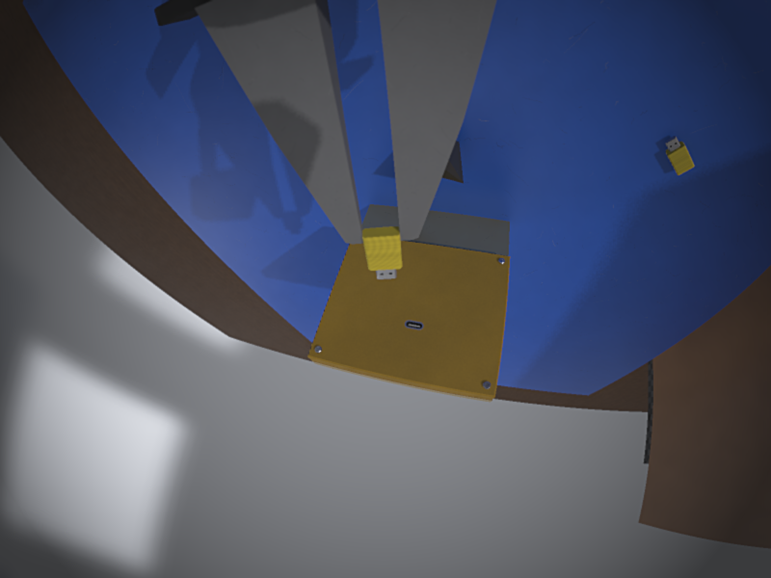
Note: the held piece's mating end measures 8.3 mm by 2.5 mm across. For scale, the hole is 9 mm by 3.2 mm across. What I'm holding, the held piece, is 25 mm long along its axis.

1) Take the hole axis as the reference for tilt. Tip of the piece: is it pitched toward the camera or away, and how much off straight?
Toward, 10°
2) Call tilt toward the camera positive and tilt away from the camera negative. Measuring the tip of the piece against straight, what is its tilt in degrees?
+10°
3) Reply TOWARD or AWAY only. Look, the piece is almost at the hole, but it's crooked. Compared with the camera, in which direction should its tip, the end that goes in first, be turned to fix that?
AWAY
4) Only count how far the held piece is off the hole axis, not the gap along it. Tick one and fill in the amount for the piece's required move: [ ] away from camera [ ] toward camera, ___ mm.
Toward camera, 3.2 mm
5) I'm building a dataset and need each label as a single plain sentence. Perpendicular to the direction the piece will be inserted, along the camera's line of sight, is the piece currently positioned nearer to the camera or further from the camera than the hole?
It is positioned further from the camera.
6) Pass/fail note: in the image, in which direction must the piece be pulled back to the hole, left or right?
Right
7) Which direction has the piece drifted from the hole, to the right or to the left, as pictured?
It has drifted to the left.
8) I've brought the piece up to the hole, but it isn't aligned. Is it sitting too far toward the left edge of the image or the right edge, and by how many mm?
The left edge, 8.0 mm
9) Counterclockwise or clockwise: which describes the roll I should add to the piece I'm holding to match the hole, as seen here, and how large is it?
Clockwise, 16°.
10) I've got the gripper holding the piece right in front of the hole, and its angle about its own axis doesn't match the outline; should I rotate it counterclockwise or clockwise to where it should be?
Rotate it 16° clockwise.
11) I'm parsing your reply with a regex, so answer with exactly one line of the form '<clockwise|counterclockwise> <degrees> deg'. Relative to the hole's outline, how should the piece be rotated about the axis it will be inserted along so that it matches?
clockwise 16 deg
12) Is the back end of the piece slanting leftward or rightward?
It slants rightward.
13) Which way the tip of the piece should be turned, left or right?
It should be turned to the right.
